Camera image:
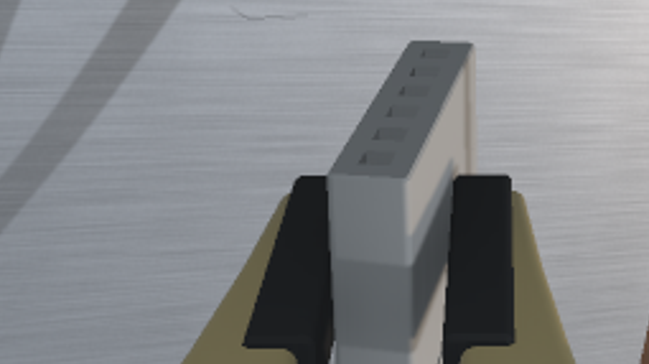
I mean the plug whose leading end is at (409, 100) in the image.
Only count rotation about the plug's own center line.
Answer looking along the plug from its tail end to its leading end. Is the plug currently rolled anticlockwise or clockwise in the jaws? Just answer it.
anticlockwise
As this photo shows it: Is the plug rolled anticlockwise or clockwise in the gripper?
clockwise
